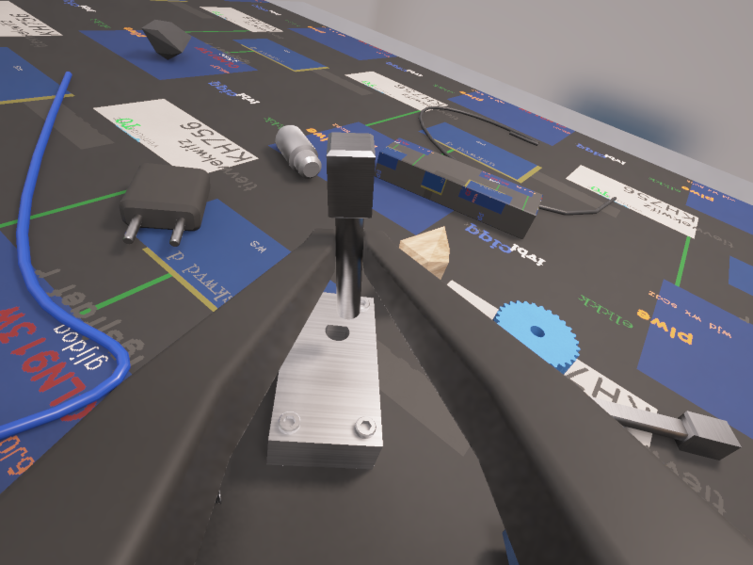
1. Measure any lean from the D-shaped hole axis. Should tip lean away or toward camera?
toward
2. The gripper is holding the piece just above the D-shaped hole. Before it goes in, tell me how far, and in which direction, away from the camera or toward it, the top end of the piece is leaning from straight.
4 degrees, toward the camera
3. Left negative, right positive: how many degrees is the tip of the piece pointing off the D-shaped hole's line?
8°
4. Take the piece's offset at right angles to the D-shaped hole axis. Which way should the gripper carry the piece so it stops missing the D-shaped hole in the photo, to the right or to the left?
It should carry it to the left.
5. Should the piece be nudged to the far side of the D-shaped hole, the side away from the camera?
Yes
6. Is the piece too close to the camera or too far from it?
Too close
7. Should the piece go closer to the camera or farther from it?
Farther
